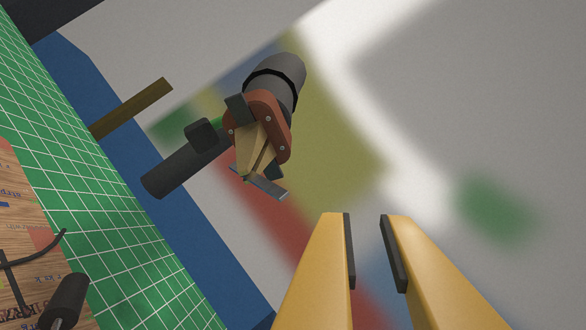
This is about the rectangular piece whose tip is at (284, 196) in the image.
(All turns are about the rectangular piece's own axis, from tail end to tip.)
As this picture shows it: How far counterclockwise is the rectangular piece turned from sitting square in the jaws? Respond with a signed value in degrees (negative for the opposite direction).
0

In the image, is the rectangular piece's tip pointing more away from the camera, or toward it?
toward
